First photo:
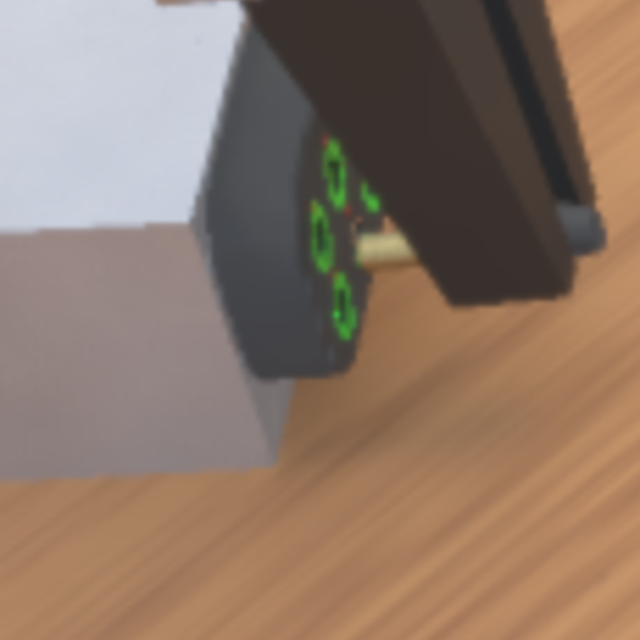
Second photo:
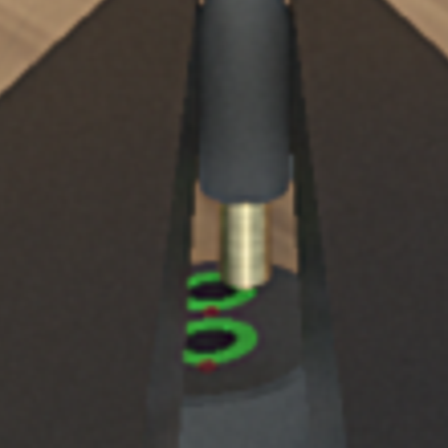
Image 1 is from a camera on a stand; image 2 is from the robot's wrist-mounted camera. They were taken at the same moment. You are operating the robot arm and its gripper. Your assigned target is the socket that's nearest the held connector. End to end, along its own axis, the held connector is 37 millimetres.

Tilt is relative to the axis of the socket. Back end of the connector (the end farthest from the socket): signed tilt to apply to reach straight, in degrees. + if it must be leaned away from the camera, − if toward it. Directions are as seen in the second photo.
7.2°

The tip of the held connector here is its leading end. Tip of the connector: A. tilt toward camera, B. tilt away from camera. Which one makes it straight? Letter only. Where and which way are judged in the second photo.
A

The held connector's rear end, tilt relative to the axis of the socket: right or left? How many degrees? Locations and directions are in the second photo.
4.0° right

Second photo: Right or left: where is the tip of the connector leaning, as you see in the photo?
left

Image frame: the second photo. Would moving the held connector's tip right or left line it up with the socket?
Left

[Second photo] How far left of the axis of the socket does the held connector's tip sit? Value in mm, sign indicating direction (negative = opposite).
-4.2

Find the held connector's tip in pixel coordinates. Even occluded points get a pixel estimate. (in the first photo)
(360, 254)

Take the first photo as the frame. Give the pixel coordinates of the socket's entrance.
(320, 238)

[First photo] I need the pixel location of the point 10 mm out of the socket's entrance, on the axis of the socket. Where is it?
(388, 235)

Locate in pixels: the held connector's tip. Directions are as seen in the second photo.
(244, 280)

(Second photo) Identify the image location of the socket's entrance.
(209, 341)

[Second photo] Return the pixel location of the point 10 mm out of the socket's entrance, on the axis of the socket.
(202, 250)

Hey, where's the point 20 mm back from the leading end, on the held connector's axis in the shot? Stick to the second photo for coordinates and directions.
(244, 103)

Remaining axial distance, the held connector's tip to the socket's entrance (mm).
6.4 mm

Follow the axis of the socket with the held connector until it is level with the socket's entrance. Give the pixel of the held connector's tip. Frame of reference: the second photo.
(248, 338)

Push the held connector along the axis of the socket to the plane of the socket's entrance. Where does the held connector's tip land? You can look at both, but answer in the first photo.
(316, 256)

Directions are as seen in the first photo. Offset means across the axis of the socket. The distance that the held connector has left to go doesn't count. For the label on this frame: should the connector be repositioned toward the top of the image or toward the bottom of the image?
Top

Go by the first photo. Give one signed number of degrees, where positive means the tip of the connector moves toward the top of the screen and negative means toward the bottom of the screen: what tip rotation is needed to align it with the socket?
2.9
